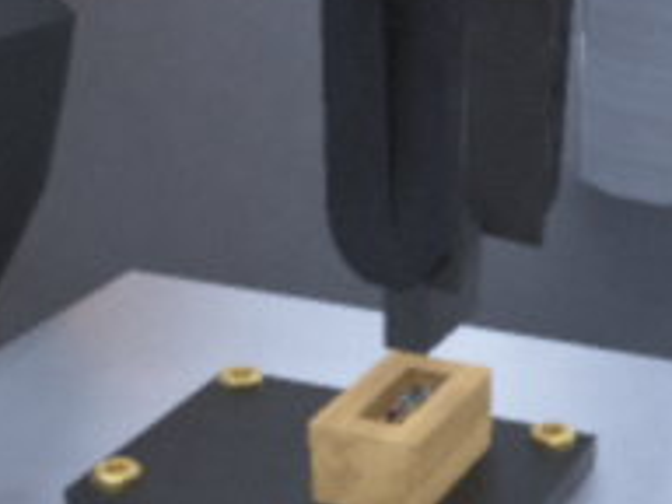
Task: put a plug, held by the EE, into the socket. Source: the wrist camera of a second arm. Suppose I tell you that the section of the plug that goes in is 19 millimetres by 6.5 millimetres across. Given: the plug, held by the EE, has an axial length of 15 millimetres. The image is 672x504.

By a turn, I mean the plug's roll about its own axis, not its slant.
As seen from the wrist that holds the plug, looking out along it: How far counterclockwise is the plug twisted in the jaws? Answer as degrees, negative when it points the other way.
9
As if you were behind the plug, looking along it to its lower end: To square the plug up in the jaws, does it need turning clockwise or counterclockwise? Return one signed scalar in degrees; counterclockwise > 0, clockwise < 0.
-9
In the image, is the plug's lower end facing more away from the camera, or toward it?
away
